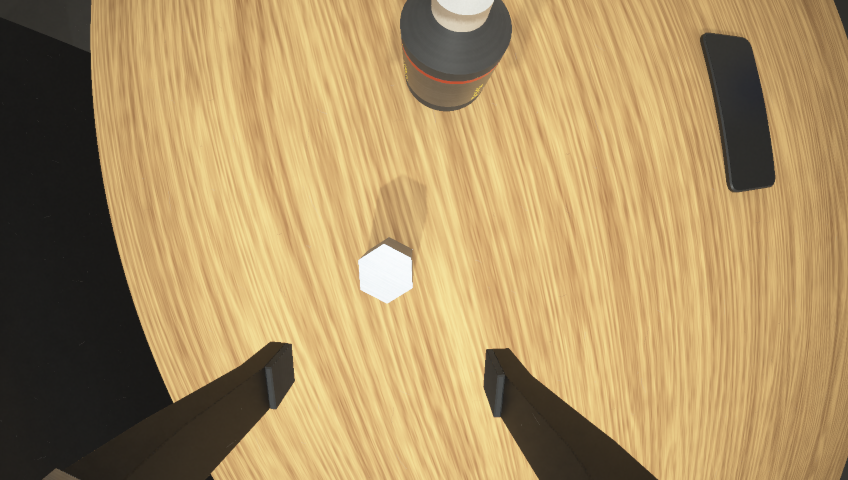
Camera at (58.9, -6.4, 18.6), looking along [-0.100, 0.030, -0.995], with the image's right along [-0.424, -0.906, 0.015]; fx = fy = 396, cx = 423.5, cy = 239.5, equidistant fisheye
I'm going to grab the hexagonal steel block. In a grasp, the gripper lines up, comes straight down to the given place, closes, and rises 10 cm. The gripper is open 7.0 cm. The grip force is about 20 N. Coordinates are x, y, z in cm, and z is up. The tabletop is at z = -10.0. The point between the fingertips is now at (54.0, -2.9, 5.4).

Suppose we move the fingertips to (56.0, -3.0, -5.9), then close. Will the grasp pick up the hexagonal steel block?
Yes.
